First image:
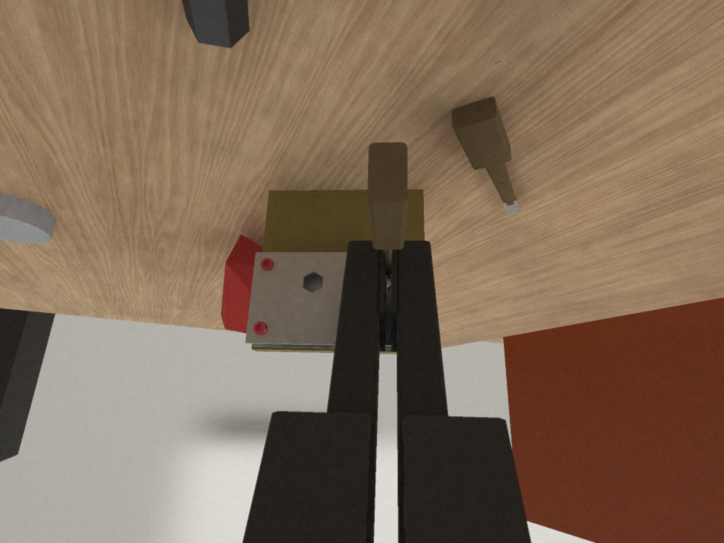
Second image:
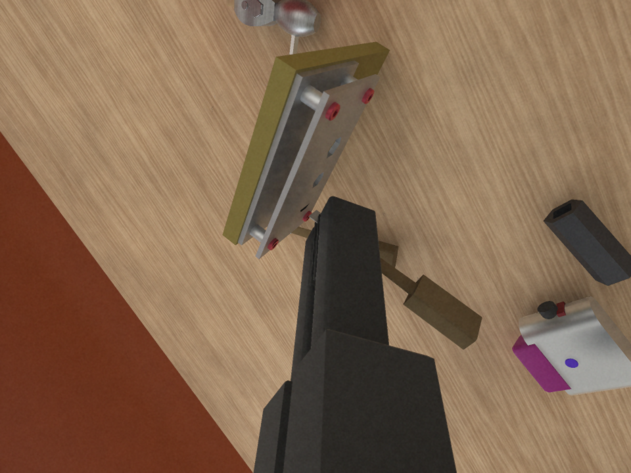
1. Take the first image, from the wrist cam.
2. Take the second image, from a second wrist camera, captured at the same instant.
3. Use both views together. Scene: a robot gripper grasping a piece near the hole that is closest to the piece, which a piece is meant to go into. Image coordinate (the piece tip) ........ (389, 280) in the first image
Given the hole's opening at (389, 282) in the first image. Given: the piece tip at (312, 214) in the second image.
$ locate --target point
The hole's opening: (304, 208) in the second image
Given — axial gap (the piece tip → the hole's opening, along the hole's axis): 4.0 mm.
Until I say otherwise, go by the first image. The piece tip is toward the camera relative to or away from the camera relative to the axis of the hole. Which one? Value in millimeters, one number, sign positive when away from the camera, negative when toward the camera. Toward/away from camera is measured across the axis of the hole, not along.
-0.2
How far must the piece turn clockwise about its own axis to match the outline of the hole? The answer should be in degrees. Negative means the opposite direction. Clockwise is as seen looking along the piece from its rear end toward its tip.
0.0
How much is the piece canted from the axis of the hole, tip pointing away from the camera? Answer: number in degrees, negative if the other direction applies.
0.0
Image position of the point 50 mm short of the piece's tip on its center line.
(388, 223)
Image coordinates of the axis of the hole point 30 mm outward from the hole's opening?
(389, 255)
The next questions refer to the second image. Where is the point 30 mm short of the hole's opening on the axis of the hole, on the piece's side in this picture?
(364, 252)
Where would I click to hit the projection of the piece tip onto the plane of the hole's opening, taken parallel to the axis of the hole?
(304, 208)
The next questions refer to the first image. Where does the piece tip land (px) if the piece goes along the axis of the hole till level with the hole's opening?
(389, 283)
